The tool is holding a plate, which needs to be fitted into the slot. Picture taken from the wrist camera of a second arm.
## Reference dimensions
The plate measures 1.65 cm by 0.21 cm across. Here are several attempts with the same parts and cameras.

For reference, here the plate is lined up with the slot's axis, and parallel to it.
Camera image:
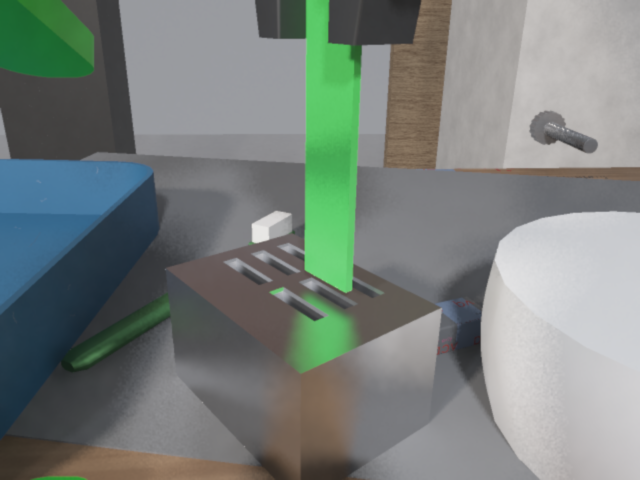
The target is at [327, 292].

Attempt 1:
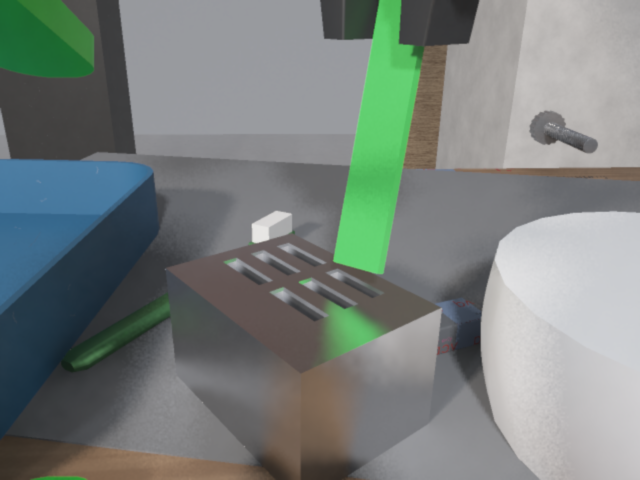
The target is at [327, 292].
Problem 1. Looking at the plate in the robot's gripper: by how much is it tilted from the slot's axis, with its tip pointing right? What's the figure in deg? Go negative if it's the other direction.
-8
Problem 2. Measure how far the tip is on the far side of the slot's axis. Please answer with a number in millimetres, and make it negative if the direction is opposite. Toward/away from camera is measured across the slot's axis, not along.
2
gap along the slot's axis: 7 mm

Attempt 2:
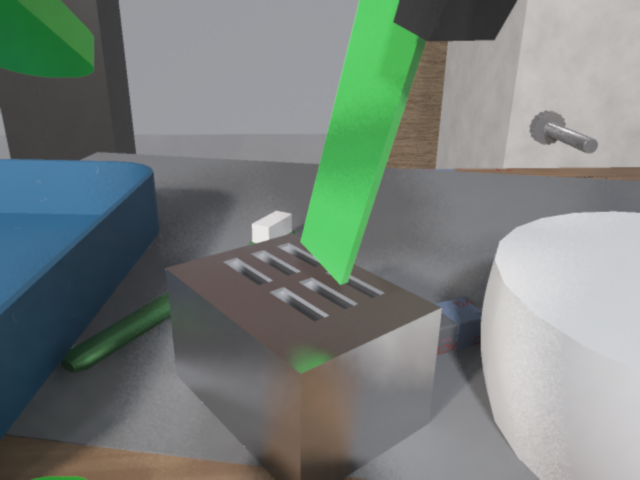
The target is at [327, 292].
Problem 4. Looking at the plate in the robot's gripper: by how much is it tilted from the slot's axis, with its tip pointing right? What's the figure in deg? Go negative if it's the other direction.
-12
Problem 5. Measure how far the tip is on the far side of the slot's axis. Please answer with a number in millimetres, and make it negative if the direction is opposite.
-11
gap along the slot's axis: 14 mm

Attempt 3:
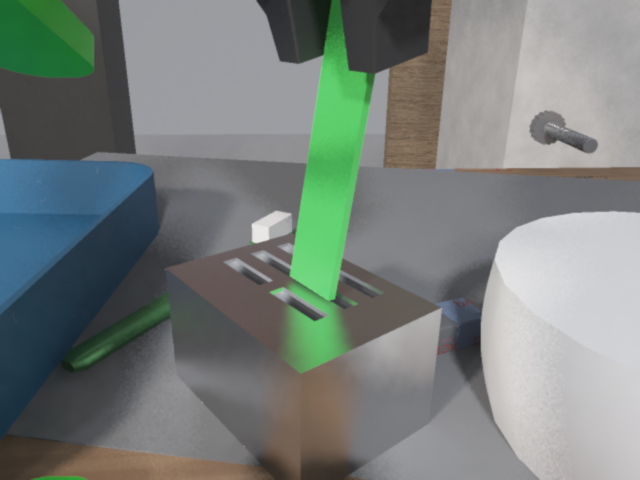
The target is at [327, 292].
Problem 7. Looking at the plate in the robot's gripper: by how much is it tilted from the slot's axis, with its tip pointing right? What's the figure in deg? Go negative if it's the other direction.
-8
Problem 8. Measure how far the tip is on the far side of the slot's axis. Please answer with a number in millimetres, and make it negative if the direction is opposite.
2
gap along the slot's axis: 1 mm

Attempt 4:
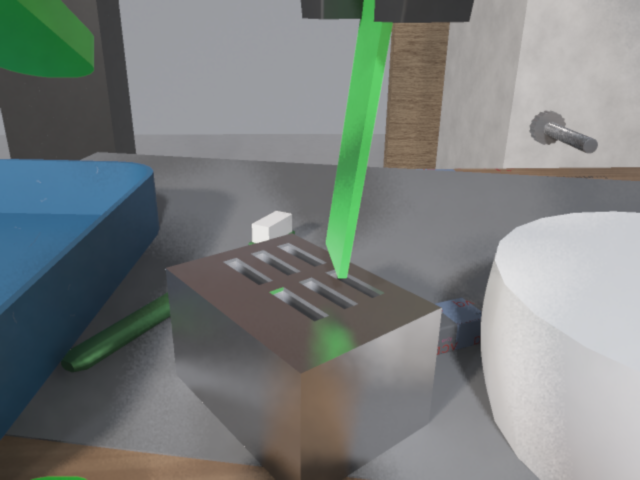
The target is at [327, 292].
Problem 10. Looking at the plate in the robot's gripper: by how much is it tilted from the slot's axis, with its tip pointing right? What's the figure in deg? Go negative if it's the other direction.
-7
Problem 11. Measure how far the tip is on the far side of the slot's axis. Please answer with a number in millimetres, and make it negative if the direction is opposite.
1
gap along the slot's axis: 9 mm
